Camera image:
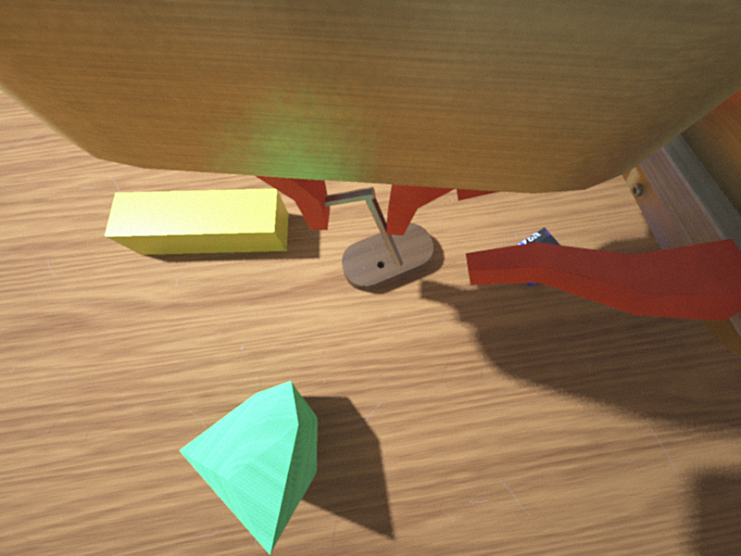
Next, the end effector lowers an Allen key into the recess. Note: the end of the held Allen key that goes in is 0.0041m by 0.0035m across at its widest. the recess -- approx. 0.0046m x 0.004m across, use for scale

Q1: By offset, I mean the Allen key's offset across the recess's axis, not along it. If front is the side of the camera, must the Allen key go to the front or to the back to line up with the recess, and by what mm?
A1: To the back, 6.5 mm.

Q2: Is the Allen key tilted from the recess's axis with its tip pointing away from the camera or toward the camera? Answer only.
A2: Toward

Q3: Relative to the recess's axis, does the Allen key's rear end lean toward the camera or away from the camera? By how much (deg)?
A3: 7° away
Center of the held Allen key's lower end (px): (399, 263)
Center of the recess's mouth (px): (381, 264)
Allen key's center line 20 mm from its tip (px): (388, 239)
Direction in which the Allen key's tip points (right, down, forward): [0.33, 0.47, 0.82]
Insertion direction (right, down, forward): [0.00, 0.29, 0.96]
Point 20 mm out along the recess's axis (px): (383, 250)
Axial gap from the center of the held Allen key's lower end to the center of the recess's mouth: 2.48 cm
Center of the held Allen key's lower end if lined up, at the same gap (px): (384, 247)
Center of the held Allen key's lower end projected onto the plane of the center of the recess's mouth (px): (393, 279)
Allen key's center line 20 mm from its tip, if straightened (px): (405, 247)
